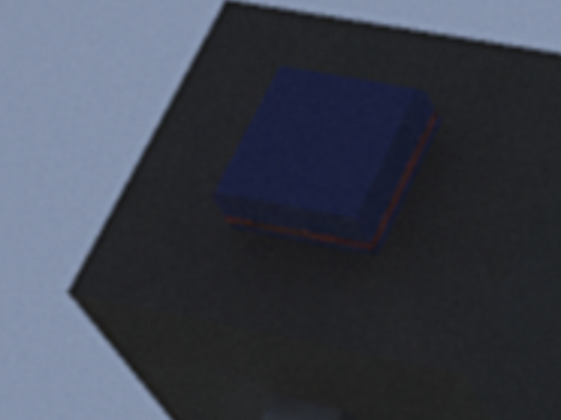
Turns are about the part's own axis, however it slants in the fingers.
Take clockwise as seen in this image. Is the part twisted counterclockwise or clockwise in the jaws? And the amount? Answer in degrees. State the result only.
clockwise, 15°

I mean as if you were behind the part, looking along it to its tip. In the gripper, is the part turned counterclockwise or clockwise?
counterclockwise

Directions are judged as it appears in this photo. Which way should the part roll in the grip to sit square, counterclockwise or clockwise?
counterclockwise

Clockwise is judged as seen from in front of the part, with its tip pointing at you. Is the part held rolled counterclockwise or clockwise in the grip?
clockwise
